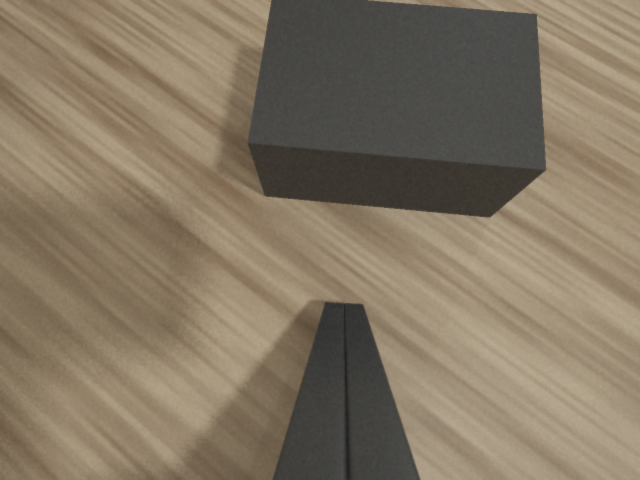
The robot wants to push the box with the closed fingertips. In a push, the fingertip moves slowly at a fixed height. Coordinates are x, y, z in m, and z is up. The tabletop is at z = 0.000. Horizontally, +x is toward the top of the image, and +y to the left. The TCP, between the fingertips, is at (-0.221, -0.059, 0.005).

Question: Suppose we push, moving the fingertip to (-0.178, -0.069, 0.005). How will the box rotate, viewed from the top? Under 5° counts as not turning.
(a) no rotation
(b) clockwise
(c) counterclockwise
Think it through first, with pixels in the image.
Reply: The push goes from (342, 313) to (373, 168).
In the image, it goes mostly up.
The center of mass is at (389, 113). Projected to the push's height, it's at (383, 134).
The push's line passes through the center of mass.
Pushing up, through the center of mass, slides it with almost no turn.
Answer: a

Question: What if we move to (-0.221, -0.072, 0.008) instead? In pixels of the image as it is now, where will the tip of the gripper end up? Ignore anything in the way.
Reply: (390, 312)
